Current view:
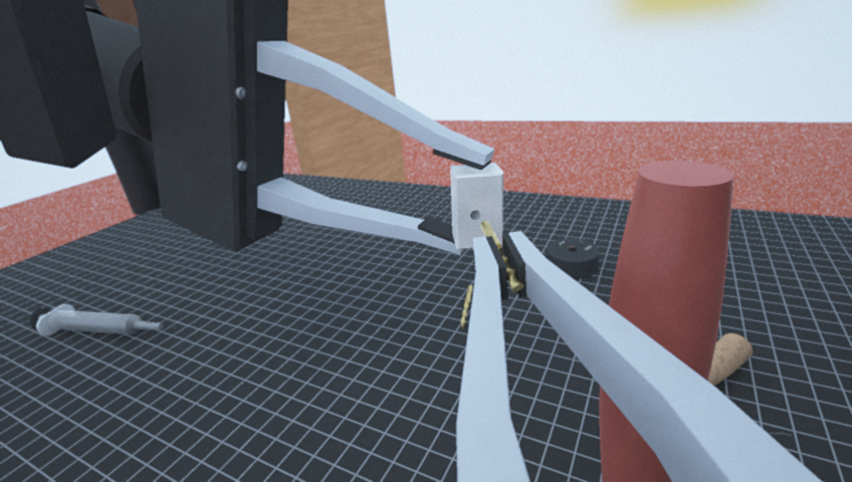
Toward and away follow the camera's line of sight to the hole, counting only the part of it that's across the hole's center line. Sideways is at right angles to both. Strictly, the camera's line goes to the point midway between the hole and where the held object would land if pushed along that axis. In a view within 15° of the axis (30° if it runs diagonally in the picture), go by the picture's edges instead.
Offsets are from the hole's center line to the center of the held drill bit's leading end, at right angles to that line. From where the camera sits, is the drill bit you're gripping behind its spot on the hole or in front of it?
Behind
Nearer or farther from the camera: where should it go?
nearer
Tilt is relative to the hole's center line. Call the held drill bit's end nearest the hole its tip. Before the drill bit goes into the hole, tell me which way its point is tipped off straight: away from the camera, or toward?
Away
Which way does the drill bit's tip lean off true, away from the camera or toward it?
Away
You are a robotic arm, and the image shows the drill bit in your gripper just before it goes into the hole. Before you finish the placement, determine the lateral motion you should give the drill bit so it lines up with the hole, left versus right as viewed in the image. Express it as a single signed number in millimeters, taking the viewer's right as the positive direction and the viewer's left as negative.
-1.7 mm
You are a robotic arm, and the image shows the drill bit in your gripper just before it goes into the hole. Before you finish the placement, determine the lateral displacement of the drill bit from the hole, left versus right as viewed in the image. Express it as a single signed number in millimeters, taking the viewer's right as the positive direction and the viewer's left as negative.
+1.7 mm
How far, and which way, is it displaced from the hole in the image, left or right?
1.7 mm right
